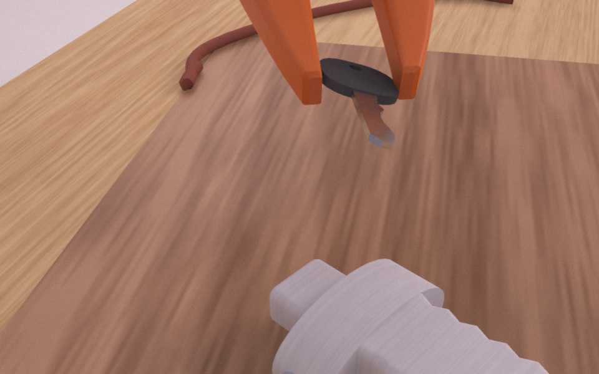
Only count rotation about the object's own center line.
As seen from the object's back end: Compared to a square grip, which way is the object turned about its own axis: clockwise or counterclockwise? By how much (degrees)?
counterclockwise, 17.7 degrees
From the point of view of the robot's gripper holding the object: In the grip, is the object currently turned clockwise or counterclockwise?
counterclockwise
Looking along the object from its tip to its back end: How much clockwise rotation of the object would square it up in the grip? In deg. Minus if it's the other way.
-17.7
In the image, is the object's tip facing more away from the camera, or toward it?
toward
